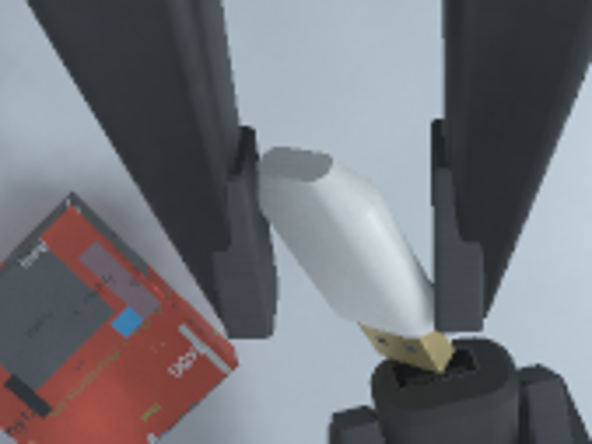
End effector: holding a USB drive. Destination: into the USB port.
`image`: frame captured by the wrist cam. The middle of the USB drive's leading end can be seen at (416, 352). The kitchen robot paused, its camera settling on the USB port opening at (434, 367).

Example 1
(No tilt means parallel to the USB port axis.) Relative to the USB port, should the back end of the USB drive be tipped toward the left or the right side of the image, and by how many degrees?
Toward the right side, 17.3 degrees

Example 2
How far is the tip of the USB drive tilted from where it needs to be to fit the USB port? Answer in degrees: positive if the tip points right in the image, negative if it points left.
+17.3°

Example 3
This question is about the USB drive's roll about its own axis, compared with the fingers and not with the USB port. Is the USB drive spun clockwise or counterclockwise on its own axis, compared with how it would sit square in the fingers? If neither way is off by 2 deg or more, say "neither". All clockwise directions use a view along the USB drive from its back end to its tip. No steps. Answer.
Clockwise

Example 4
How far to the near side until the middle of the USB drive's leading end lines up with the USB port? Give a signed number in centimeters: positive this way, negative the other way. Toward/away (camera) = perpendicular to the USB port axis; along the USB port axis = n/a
0.07

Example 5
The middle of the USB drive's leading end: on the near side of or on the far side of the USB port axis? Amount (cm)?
0.07 cm to the far side

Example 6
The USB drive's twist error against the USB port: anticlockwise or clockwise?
The twist error is clockwise.

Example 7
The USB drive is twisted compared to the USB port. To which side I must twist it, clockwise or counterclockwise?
Counterclockwise

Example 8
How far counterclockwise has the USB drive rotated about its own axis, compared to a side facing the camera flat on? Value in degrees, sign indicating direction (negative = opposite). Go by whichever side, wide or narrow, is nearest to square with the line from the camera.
33.6

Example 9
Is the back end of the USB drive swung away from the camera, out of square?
No

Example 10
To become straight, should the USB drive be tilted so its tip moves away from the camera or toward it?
It should be tilted so its tip moves toward the camera.
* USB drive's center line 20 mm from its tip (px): (367, 276)
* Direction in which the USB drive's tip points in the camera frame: [0.33, 0.49, 0.81]
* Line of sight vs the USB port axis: 42.1 deg
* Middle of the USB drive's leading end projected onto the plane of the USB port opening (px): (417, 365)
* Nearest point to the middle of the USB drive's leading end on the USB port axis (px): (433, 354)
